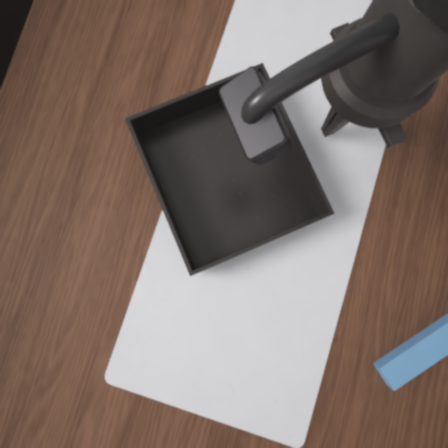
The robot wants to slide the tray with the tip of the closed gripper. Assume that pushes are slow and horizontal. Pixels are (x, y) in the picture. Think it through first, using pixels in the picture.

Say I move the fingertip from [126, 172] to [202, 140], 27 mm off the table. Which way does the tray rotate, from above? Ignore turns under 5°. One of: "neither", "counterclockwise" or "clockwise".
Center of mass: [227, 172]
Looking along the push, its line passes 38 mm left of the center of mass.
Pushing on the left turns it clockwise.
Answer: clockwise
